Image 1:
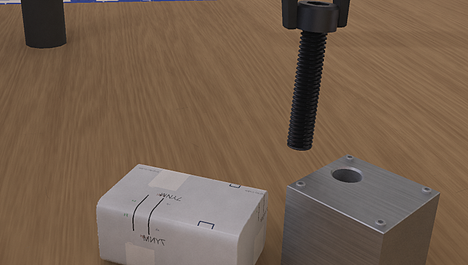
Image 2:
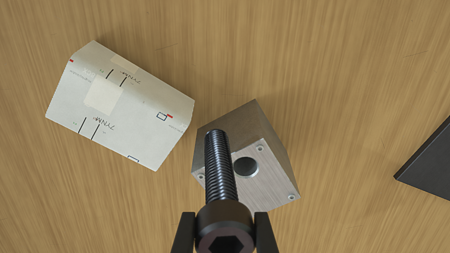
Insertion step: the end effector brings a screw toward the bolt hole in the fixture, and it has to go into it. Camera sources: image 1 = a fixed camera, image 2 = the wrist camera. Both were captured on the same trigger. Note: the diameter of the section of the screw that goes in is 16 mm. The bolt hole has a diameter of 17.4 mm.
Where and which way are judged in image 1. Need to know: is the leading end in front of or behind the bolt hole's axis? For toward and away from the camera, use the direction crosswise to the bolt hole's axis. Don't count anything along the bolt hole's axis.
behind

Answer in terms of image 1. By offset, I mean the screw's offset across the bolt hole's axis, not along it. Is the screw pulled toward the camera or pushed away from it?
pushed

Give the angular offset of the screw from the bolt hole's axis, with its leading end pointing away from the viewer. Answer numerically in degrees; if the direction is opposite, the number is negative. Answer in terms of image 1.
-5

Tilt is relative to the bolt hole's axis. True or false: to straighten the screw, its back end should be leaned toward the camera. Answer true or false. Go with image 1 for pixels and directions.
true

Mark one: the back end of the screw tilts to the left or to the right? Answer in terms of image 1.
right

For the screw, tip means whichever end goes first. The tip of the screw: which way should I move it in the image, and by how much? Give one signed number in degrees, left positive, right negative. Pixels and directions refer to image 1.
-2°

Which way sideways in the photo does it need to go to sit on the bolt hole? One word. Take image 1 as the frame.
right

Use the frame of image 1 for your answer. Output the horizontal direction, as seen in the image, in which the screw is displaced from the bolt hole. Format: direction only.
left
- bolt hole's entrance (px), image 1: [347, 174]
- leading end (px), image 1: [299, 146]
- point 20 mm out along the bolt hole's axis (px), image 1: [351, 143]
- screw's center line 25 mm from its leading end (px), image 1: [304, 107]
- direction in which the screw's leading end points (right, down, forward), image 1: [-0.08, 0.93, 0.36]
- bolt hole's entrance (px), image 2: [245, 167]
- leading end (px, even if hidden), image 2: [216, 138]
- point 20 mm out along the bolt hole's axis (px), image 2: [247, 186]
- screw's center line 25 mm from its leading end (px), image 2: [218, 160]
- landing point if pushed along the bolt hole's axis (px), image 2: [216, 133]
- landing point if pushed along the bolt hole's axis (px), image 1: [298, 155]
